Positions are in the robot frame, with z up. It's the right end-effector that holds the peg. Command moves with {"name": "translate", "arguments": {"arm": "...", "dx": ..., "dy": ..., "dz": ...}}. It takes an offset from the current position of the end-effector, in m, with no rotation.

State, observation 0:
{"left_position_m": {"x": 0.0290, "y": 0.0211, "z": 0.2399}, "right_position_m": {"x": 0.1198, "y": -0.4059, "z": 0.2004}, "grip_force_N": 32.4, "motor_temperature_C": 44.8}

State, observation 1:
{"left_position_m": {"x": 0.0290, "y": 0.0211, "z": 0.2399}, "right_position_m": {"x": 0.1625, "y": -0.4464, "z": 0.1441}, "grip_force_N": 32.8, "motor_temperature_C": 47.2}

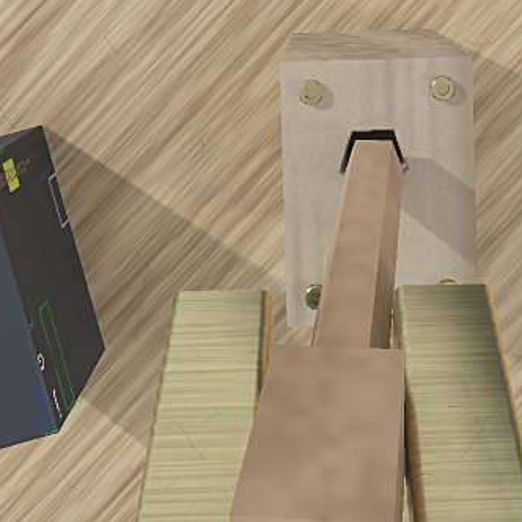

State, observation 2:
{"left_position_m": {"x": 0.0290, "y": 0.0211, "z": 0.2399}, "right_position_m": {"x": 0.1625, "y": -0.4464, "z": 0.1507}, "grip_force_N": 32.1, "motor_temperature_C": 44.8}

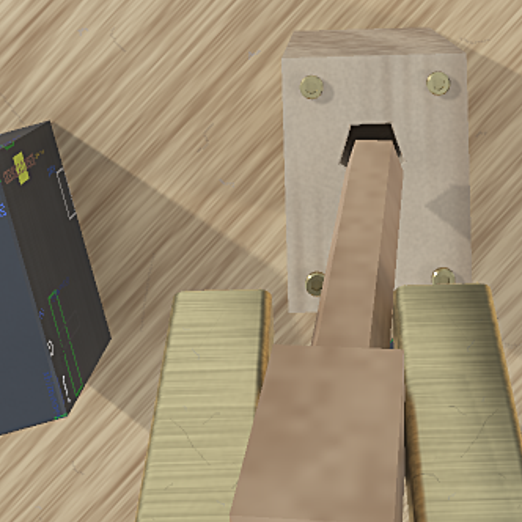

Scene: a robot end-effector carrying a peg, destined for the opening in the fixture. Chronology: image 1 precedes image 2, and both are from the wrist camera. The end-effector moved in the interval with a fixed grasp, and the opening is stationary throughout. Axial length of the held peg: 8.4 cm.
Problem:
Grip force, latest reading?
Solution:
32.1 N
